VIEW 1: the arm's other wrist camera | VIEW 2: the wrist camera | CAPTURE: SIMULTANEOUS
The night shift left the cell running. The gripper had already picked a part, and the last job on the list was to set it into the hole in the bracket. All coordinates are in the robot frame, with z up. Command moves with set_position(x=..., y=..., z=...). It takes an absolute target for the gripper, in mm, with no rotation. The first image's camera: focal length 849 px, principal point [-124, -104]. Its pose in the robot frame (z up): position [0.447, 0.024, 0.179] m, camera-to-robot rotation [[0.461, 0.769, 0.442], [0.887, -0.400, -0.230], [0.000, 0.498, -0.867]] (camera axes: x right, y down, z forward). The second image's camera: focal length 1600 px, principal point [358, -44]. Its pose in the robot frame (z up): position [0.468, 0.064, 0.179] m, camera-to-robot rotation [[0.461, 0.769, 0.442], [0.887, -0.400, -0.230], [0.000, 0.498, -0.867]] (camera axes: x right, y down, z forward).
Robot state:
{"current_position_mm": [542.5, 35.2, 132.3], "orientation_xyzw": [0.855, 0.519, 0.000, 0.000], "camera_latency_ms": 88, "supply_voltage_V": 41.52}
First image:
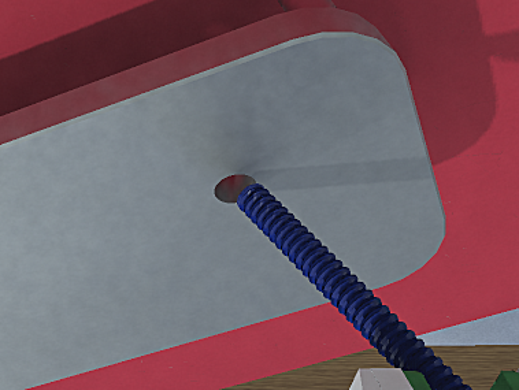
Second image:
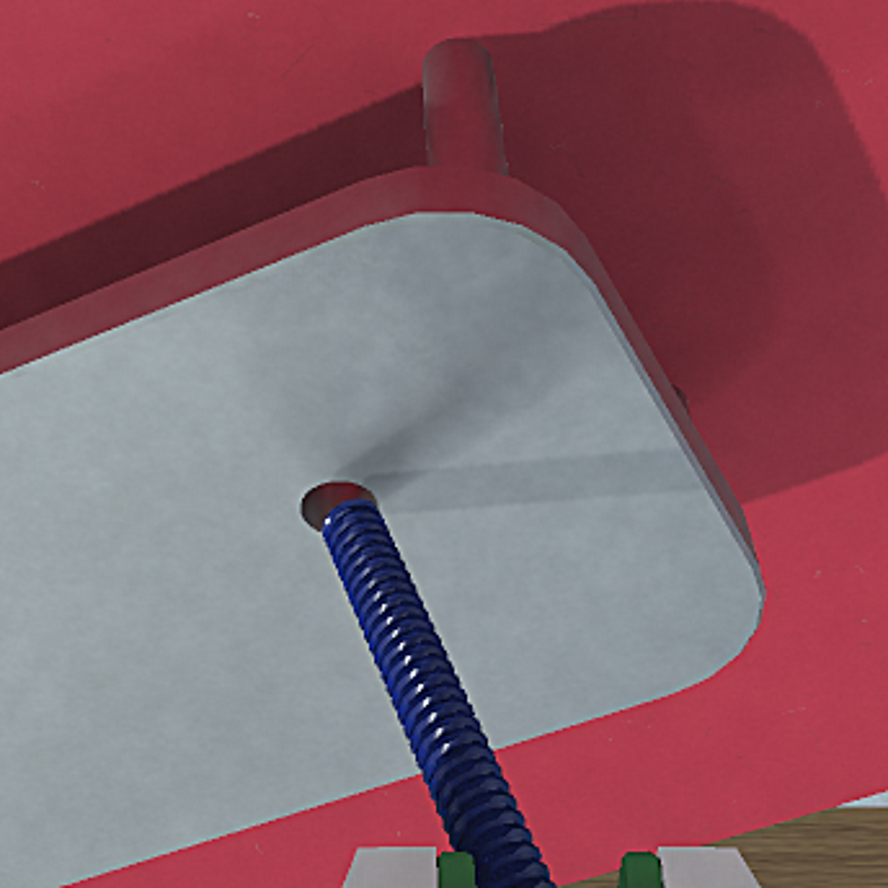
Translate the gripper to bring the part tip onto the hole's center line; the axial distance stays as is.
set_position(x=543.2, y=34.0, z=132.3)

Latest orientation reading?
[0.855, 0.519, 0.000, 0.000]
